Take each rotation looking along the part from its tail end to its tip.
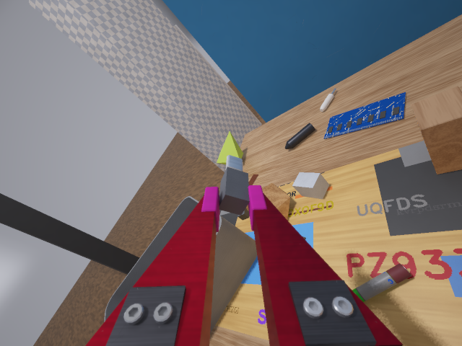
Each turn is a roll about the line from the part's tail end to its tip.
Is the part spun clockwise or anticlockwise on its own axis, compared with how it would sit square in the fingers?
clockwise
